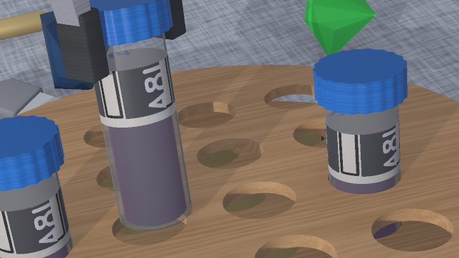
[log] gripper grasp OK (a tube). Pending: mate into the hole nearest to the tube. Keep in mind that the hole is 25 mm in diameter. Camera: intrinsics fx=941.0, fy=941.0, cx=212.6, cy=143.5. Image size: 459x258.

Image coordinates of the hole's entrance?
(149, 224)
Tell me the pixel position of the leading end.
(156, 216)
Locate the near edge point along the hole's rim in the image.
(152, 243)
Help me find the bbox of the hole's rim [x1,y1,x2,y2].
[111, 205, 186, 244]
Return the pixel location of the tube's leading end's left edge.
(124, 221)
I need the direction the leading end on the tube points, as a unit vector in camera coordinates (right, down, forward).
[0.14, 0.93, 0.35]
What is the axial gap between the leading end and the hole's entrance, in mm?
1 mm
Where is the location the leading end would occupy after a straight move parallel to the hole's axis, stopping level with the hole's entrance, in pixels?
(157, 219)
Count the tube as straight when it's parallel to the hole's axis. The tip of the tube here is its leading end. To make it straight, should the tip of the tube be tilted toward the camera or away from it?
The tip should be tilted 6° away from the camera.
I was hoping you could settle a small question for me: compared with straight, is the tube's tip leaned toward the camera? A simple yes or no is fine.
Yes
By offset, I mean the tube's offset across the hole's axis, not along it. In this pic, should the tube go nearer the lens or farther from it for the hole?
Nearer
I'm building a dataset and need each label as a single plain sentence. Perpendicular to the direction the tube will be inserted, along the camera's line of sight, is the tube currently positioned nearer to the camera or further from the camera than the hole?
It is positioned further from the camera.
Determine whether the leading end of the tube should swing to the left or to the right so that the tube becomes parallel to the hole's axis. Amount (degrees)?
left, 1°
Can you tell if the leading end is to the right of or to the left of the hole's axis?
right
